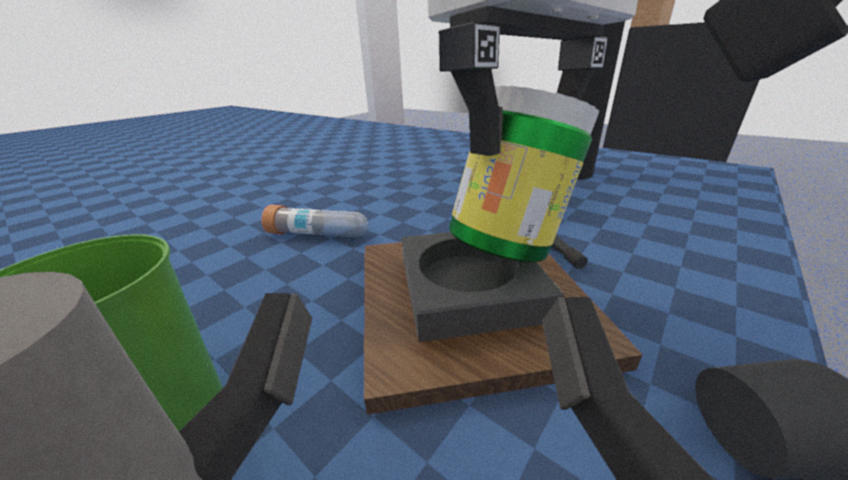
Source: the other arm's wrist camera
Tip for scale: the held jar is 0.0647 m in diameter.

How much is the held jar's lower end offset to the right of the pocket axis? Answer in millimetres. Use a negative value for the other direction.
17.8

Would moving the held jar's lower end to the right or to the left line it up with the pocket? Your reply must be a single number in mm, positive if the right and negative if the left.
-17.8

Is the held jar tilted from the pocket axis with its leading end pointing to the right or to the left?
left

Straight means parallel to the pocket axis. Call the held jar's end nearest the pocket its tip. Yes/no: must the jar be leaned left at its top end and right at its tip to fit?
yes

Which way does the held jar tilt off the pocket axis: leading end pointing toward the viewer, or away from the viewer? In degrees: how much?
toward, 15°

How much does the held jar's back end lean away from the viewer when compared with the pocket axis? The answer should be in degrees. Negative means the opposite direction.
15

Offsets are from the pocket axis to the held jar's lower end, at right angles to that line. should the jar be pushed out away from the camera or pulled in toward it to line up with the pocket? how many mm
pulled in toward the camera, 3.6 mm

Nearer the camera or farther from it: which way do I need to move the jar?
Nearer the camera.
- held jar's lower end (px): (496, 242)
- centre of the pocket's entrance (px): (467, 261)
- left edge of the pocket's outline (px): (419, 258)
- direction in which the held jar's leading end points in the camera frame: [-0.24, 0.93, 0.29]
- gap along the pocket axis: 13.3 mm
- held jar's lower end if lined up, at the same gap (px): (468, 244)
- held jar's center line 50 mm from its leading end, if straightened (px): (501, 167)
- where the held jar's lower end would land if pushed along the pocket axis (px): (494, 260)
